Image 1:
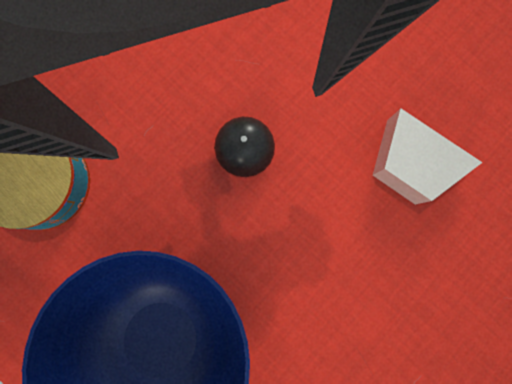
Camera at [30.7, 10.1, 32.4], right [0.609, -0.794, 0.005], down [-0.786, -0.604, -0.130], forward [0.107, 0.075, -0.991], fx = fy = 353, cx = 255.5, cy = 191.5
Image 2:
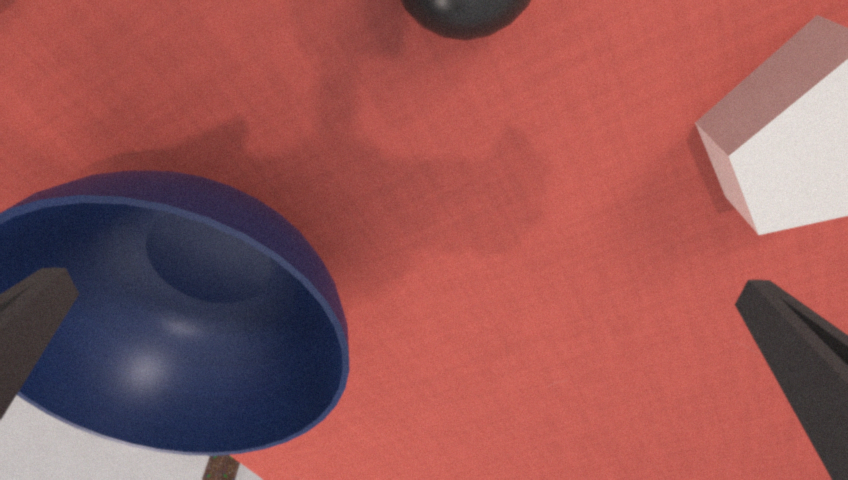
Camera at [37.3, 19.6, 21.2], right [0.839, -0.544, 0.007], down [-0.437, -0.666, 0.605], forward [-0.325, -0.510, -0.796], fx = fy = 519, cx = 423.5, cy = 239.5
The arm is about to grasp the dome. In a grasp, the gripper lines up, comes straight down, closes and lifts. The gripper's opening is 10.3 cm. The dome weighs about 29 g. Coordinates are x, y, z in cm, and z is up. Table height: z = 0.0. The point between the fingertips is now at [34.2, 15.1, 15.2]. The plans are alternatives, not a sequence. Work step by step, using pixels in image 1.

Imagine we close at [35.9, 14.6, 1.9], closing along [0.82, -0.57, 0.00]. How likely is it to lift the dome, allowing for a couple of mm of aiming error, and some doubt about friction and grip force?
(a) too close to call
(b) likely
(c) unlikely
Open fingertips: [193, 177] and [304, 142]
Their height above the table: 1.9 cm
Way in: clear.
The fingers overlap it by 0.6 cm from their tips.
They meet a corner or a slope.
That's too steep for friction to hold.
Answer: c

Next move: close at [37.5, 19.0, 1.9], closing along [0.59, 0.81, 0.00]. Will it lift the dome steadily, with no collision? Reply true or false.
Open fingertips: [205, 65] and [237, 171]
Their height above the table: 1.9 cm
Way in: clear.
The fingers overlap it by 0.7 cm from their tips.
They only catch its edge, so the first finger pushes it aside.
Answer: false

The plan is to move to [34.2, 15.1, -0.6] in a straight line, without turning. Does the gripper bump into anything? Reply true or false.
Path of the gripper's tip: [217, 122] to [234, 176]
Height above the table: 15.2 cm to -0.6 cm
After 15.3 cm, a finger hits the table at [289, 161].
Answer: true
